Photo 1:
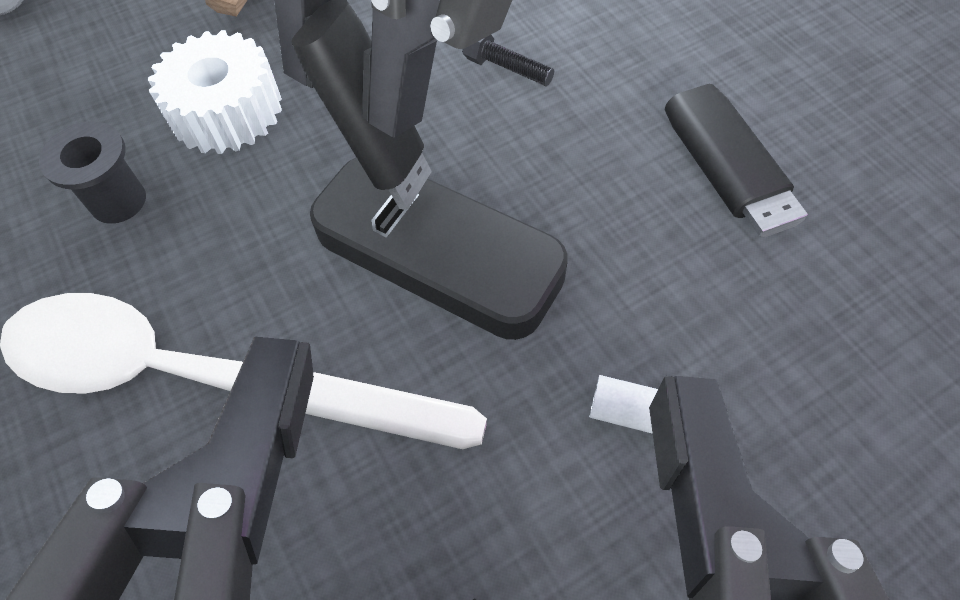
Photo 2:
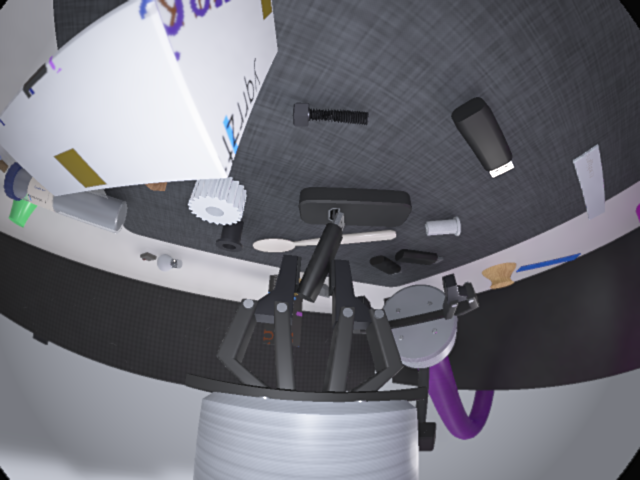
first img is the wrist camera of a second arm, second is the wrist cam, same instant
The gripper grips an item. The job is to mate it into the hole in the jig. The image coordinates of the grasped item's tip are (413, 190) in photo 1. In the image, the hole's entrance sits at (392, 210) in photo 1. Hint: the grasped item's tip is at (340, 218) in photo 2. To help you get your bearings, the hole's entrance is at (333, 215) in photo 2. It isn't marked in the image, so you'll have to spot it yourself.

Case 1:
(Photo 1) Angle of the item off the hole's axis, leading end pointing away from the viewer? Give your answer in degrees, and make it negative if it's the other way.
-14
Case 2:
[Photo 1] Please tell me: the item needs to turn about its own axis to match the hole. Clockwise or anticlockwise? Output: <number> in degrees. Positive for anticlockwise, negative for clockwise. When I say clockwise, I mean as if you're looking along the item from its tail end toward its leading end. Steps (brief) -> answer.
Across its leading end, its midline runs from (401, 209) to (425, 171)
Matched to the hole, that would run from (399, 209) to (427, 171)
So it's rolled about 7° anticlockwise
Answer: -7
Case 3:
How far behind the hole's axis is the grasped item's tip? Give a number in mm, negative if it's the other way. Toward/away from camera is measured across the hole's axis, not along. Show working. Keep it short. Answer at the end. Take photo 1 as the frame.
Photo 1: leading end at (413, 190), hole at (392, 210)
Photo 2: leading end at (340, 218), hole at (333, 215)
Let g be the gap along the axis, d the offset away from photo 1's camera, and s the offset to the right in photo 1
s ≈ 6.4 mm
In photo 1 it looks 4.1 mm out along the axis: 0.6 g + 0.8 d - 0.02 s = 4.1
In photo 2 it looks 1.9 mm out along the axis: 0.86 g - 0.38 d - 0.33 s = 1.9
Solving: g = 5.3 mm, d = 1.3 mm
Answer: 1.3
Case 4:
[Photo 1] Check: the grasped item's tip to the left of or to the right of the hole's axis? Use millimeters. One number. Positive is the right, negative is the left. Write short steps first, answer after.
Leading end at (413, 190), hole at (392, 210)
Gap along the axis ≈ 5.3 mm
Pushed straight in, it lands at (415, 202)
Its miss has a component of 24.0 px to the right
Scale that way ≈ 3.72 px/mm
Offset = 24.0 / 3.72 = 6.5 mm
Answer: 6.5
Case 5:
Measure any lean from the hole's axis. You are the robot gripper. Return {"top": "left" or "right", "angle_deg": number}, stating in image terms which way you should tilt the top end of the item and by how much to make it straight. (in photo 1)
{"top": "right", "angle_deg": 15}
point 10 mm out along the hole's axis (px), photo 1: (387, 187)
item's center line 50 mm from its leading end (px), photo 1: (321, 24)
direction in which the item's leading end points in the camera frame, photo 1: [0.33, 0.60, 0.73]
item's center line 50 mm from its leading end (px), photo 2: (306, 296)
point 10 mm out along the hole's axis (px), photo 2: (333, 229)
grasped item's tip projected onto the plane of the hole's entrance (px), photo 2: (340, 210)
